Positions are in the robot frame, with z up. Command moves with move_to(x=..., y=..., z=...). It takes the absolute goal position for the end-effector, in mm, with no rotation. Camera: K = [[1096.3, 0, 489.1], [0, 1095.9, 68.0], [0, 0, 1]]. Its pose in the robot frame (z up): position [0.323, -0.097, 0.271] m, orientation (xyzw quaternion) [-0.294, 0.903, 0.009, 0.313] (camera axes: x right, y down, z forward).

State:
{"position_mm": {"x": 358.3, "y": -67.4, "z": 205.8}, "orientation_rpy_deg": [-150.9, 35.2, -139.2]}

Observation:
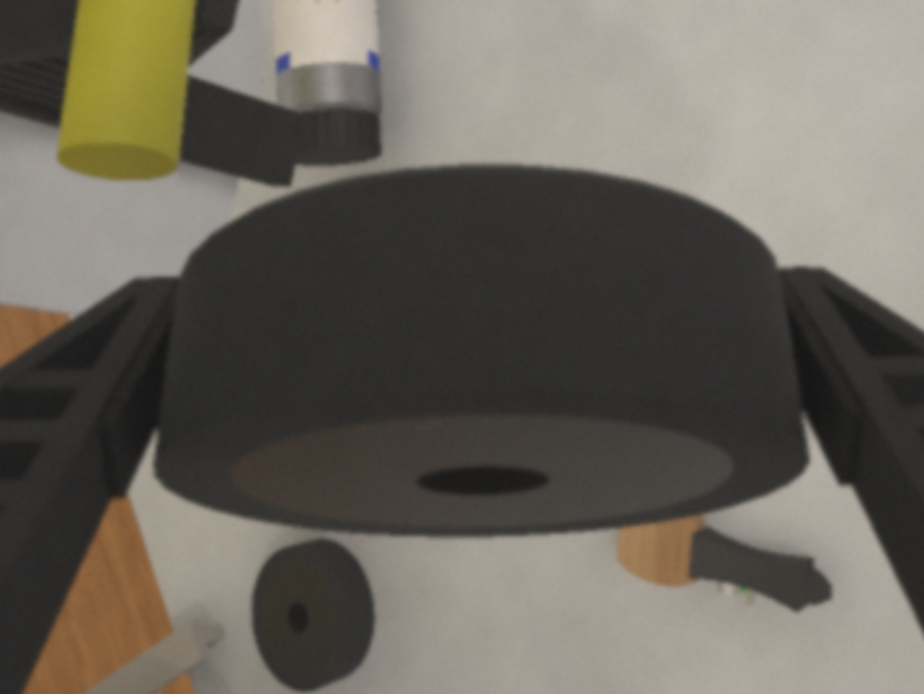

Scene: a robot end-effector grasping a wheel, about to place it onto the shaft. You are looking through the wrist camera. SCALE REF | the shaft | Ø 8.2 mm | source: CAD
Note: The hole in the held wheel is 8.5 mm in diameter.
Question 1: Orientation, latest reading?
[-150.9, 35.2, -139.2]
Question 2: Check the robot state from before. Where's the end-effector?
{"x": 358.3, "y": -67.4, "z": 205.8}
